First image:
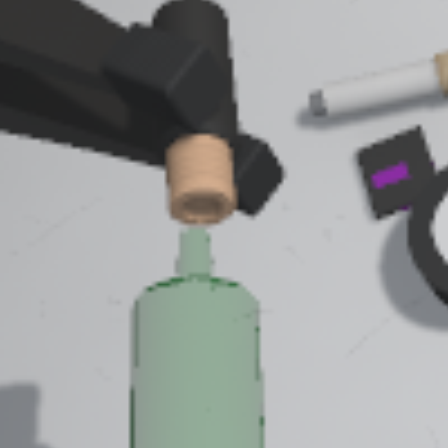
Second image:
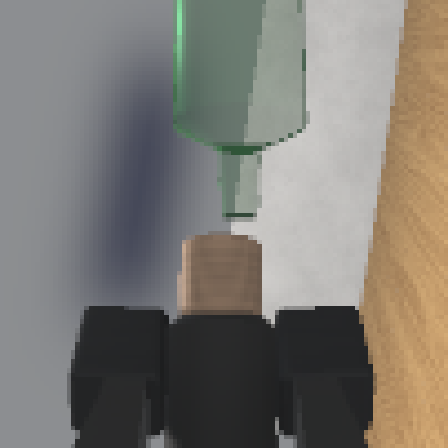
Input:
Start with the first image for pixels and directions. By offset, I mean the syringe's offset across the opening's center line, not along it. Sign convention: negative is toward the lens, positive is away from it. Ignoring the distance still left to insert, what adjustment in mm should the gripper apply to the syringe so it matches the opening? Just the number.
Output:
-3

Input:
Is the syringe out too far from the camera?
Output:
Yes

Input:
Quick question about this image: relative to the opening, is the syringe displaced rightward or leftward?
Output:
It's displaced leftward.

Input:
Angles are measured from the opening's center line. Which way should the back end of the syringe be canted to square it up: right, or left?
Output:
It should be canted right.

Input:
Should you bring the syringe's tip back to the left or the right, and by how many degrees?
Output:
The left, 2°

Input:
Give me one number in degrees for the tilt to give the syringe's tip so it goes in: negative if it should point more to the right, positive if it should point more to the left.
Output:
+2°
